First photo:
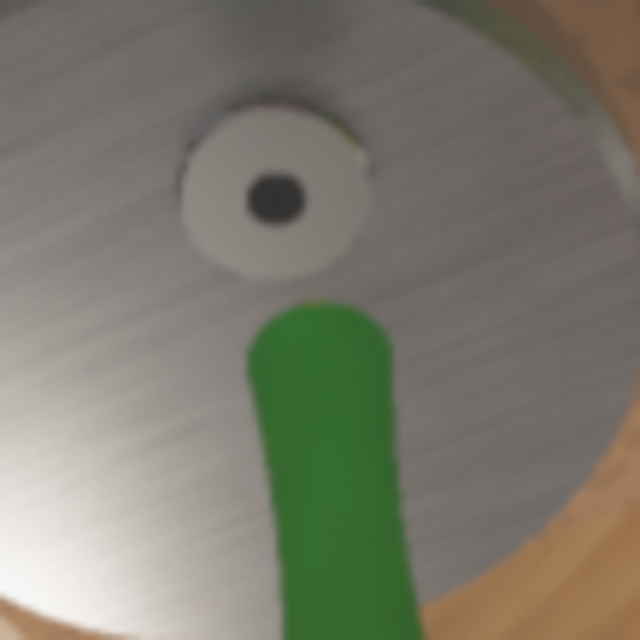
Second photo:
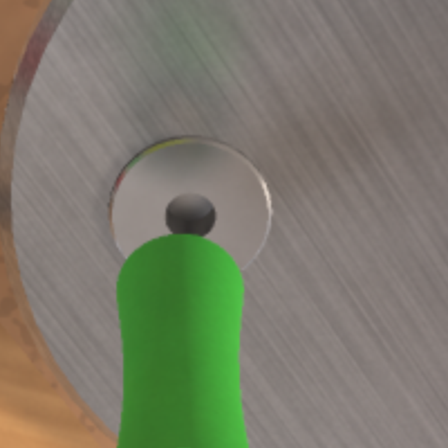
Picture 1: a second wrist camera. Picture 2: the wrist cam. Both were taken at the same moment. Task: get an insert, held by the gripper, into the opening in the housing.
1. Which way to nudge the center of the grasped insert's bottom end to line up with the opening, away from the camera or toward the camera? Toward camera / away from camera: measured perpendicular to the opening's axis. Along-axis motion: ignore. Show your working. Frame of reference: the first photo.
The first photo: tip at (314, 321), opening at (276, 199)
The second photo: tip at (179, 269), opening at (190, 216)
Let g be the gap along the axis, d the offset away from the first photo's camera, and s the offset to the right in the first photo
s ≈ 2.4 mm
In the first photo it looks 10.6 mm out along the axis: 0.61 g + 0.79 d - 0.01 s = 10.6
In the second photo it looks -1.4 mm across the axis (right is positive): 0.98 d - 0.21 s = -1.4
Solving: g = 18.6 mm, d = -0.9 mm
=> Away

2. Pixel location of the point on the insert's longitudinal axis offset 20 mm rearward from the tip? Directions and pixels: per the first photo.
(333, 481)

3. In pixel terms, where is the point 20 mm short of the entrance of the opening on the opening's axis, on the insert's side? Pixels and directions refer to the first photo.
(292, 343)

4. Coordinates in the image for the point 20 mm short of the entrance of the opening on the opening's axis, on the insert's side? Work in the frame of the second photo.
(192, 292)

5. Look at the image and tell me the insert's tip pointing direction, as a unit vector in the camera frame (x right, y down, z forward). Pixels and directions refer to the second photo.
[-0.01, -0.52, 0.86]

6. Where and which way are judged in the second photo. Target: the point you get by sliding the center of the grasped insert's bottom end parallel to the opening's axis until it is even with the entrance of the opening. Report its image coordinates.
(178, 200)

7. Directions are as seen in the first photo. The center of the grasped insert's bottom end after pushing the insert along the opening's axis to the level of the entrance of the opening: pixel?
(298, 189)

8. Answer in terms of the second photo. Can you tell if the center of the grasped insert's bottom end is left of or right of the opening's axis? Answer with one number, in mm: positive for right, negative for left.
-1.4
